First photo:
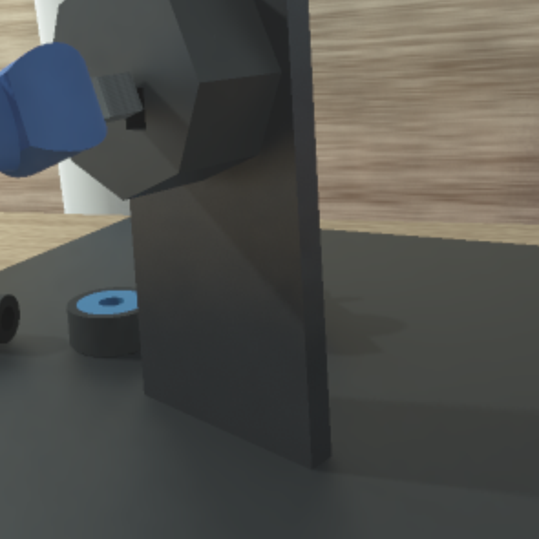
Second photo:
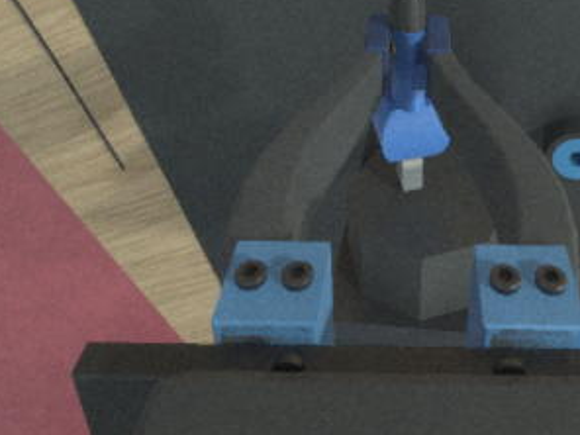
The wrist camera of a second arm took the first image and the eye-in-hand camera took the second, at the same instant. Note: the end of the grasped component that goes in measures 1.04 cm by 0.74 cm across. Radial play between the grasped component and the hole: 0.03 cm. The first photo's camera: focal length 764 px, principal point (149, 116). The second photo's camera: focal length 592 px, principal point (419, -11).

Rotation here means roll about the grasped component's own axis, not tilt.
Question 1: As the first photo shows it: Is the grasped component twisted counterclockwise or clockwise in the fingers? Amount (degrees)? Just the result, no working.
Counterclockwise, 14°
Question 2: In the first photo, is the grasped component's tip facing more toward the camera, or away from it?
Away
